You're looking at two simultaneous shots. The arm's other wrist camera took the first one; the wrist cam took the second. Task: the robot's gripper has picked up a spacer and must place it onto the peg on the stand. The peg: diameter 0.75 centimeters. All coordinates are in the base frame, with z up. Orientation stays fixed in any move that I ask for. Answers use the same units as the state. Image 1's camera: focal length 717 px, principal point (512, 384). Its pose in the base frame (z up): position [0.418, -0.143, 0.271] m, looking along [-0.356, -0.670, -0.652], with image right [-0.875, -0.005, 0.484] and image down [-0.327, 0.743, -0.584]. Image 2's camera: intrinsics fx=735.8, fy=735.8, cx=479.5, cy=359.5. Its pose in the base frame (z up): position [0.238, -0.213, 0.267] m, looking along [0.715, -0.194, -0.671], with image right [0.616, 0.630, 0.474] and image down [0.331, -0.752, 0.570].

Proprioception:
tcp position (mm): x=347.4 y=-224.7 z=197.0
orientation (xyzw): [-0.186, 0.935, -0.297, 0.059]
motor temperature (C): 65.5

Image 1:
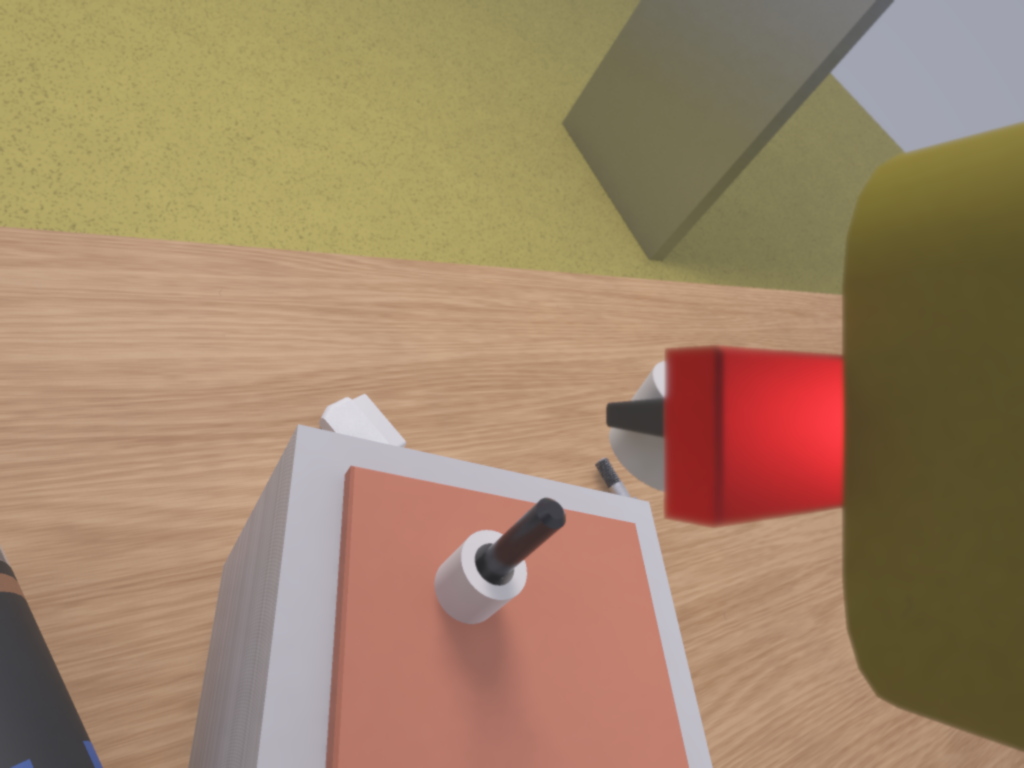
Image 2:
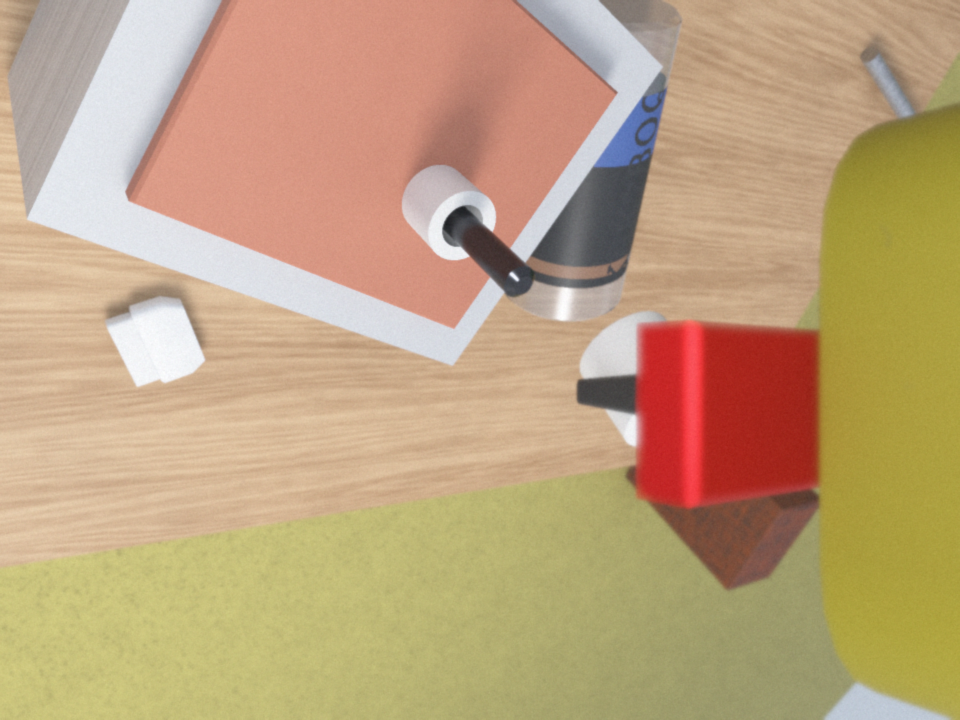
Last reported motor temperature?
65.5 C

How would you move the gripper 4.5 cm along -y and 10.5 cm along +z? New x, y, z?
x=347.4 y=-269.7 z=302.0

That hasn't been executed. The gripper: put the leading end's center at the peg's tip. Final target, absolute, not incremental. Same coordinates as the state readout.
x=349.1 y=-229.4 z=166.8
